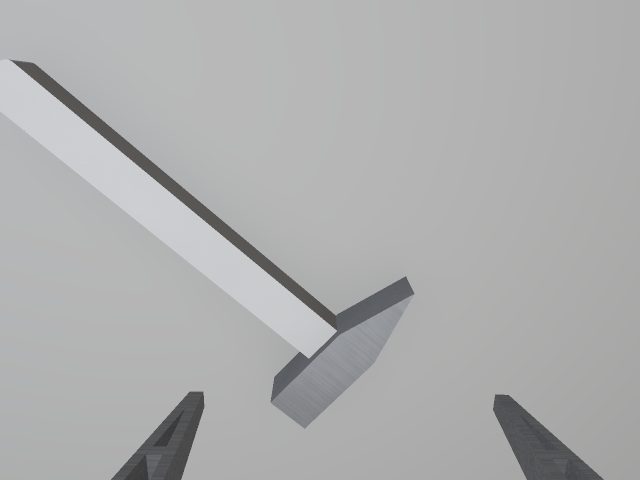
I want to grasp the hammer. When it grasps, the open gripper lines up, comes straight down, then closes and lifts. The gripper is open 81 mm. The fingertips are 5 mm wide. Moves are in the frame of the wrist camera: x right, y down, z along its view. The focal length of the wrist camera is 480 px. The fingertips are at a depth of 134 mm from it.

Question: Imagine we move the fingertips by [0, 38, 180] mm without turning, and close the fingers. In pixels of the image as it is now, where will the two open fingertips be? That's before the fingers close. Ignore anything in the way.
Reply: [270, 365] and [394, 367]

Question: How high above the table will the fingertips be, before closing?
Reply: 6 mm

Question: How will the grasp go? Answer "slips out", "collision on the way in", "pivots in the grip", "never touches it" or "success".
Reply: pivots in the grip

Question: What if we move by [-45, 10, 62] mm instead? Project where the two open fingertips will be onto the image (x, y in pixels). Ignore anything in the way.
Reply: [130, 374] and [329, 376]

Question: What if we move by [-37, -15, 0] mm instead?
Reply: [70, 343] and [361, 347]

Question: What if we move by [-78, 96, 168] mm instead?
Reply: [144, 464] and [274, 465]

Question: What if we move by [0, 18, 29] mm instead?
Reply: [224, 422] and [463, 424]

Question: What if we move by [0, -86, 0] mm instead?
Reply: [203, 88] and [493, 93]
